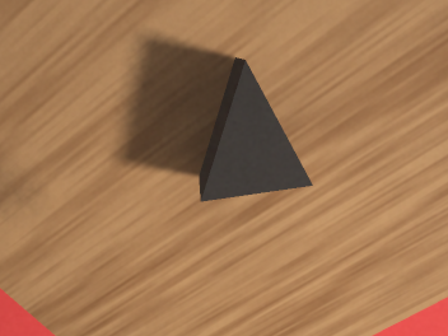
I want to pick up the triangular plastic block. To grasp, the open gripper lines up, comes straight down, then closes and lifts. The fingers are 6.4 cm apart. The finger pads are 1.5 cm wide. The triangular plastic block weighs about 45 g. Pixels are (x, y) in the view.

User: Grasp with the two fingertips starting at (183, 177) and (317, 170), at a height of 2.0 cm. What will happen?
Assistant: It's held firmly, and lifts cleanly.
